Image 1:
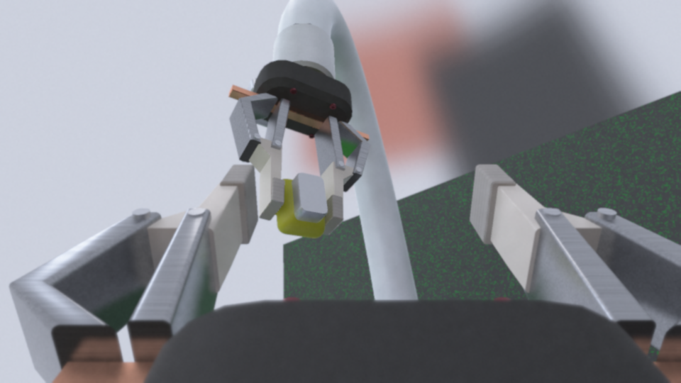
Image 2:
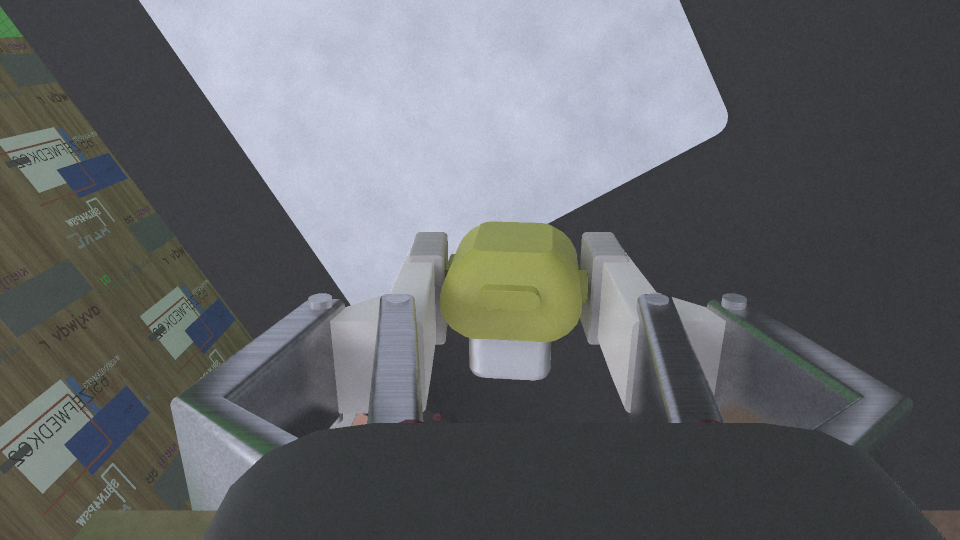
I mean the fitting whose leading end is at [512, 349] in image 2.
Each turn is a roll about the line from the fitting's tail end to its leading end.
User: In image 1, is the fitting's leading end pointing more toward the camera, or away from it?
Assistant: Toward
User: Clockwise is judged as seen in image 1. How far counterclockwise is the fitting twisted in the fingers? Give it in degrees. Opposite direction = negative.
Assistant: 6
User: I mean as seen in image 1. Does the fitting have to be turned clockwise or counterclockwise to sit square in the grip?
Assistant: Clockwise
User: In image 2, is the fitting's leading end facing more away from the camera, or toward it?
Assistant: Away
